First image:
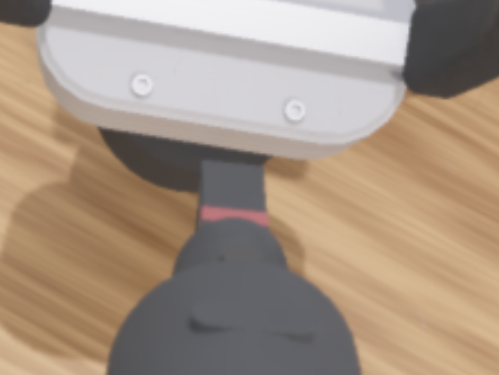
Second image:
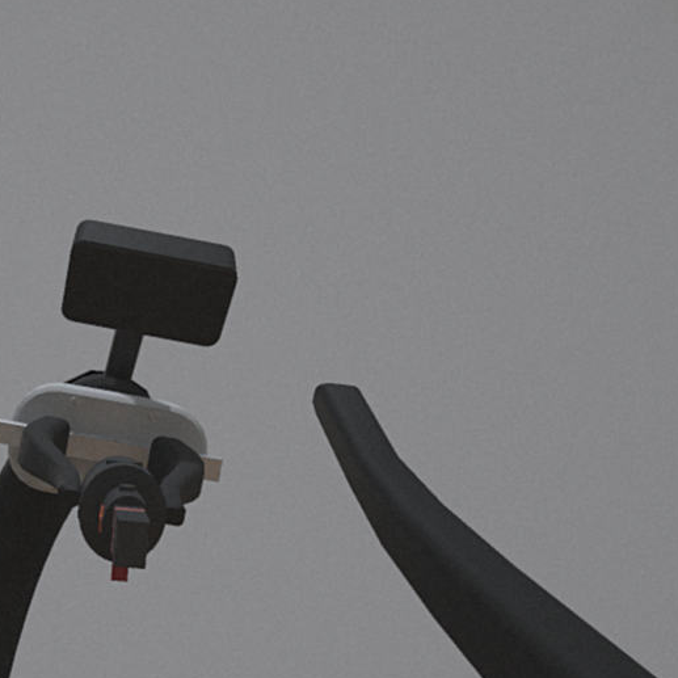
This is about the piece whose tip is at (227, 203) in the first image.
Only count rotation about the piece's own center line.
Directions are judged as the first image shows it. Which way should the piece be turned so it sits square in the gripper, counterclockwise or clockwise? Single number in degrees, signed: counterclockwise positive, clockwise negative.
6
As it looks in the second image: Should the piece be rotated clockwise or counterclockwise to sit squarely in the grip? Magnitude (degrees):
Clockwise, 6°
